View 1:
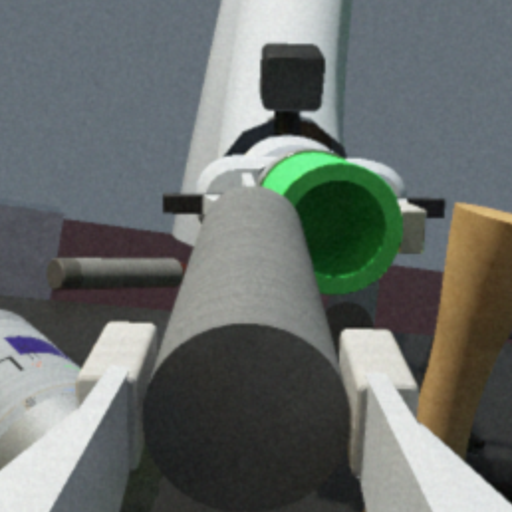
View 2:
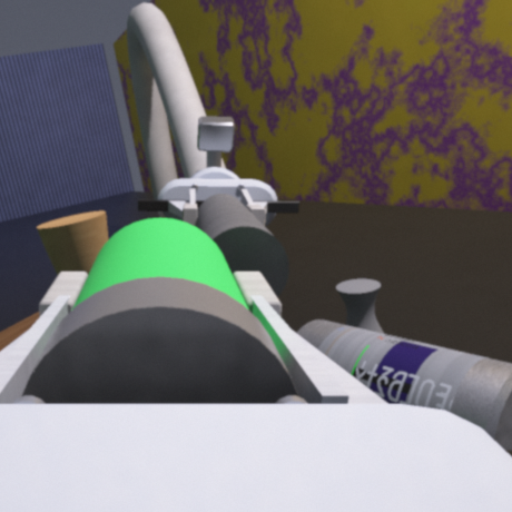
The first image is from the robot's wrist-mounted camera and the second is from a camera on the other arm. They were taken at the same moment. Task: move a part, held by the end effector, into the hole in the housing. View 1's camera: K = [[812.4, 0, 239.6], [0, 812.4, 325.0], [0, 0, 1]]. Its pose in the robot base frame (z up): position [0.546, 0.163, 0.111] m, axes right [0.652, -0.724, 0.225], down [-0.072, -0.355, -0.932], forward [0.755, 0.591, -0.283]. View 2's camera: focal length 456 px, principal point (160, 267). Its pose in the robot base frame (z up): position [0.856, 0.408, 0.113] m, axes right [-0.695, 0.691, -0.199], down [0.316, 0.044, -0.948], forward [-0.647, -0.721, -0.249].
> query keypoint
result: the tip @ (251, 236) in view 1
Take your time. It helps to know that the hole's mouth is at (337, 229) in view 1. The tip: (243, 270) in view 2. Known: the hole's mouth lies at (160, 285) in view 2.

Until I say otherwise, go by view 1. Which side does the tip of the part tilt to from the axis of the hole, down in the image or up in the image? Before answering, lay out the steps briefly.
Tip at (251, 236)
50 mm back along its center line: (250, 279)
If it were straight, that would be at (265, 266)
The difference has a component of 13.0 px down in the image
At about 4.08 px/mm, that's 13.0 / 4.08 = 3.2 mm
Its rear end leans asin(3.2 / 50) = 4° that way, so its tip points up in the image
Answer: Up

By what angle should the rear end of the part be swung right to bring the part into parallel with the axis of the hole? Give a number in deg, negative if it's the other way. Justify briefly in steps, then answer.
Tip at (251, 236)
50 mm back along its center line: (250, 279)
If it were straight, that would be at (265, 266)
The difference has a component of 15.2 px left
At about 4.13 px/mm, that's 15.2 / 4.13 = 3.7 mm
Its rear end leans asin(3.7 / 50) = 4° that way, so its tip points right
Answer: 4
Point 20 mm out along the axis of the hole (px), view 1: (348, 239)
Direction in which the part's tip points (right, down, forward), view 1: [0.02, -0.31, 0.95]
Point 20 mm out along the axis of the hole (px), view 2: (160, 266)
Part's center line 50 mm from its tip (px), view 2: (232, 243)
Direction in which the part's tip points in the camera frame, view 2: [-0.07, 0.24, -0.97]
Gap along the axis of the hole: 16.1 mm
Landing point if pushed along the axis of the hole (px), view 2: (252, 286)
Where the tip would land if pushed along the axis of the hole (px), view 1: (248, 229)

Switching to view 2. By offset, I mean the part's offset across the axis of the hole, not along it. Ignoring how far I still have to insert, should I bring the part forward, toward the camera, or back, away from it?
I should bring it forward.

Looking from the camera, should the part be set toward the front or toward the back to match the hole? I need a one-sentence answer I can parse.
It should be set toward the front.
